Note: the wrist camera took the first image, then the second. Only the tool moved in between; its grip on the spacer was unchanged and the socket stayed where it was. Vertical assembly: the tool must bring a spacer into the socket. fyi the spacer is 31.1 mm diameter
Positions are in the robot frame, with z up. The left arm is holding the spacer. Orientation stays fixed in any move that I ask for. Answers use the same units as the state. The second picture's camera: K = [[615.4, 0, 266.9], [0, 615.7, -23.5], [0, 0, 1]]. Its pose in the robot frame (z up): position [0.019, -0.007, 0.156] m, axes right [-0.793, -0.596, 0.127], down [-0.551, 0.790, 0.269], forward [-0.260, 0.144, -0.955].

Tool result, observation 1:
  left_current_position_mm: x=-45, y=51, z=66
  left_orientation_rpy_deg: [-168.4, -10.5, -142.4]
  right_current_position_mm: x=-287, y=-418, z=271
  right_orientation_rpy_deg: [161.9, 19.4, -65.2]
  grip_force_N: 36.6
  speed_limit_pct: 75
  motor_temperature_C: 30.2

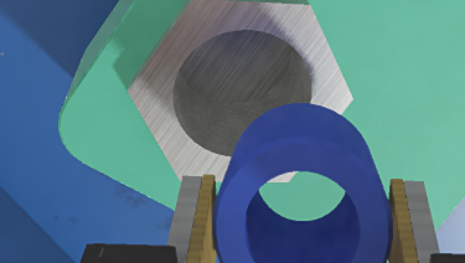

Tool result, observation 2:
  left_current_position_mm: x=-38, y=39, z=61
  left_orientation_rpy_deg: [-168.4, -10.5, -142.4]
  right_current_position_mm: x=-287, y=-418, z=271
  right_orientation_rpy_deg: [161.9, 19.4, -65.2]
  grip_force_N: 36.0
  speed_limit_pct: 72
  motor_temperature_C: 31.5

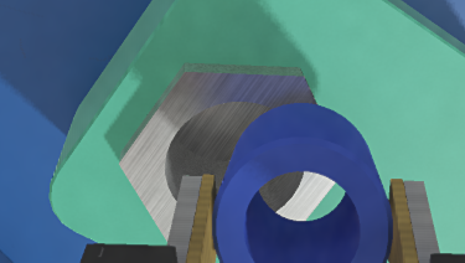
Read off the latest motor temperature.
31.5 C
